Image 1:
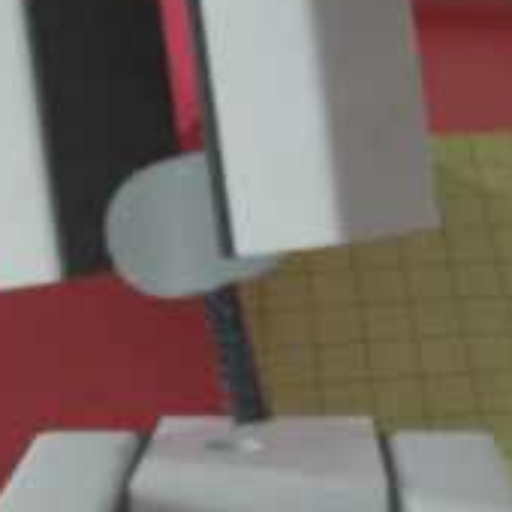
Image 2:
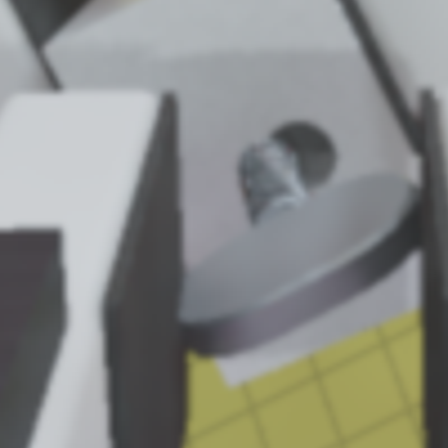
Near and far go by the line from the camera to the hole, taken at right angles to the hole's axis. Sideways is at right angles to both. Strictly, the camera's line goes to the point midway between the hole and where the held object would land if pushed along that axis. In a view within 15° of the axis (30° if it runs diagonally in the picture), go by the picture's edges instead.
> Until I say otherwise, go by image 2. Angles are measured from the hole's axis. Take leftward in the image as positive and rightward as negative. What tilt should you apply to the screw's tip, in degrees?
-14°

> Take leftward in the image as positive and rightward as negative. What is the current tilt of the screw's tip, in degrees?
14°

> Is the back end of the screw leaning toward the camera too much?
Yes

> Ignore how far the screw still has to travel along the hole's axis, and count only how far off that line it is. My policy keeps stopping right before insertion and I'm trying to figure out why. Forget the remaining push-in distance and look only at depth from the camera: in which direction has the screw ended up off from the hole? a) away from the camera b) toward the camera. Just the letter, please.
a

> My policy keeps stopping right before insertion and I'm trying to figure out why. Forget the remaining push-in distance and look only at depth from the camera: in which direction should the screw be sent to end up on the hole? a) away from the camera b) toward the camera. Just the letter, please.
b

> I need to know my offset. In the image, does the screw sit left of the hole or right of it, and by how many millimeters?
Left of it, 1.6 mm

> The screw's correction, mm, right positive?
1.6 mm

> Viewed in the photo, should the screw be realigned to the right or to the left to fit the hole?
Right
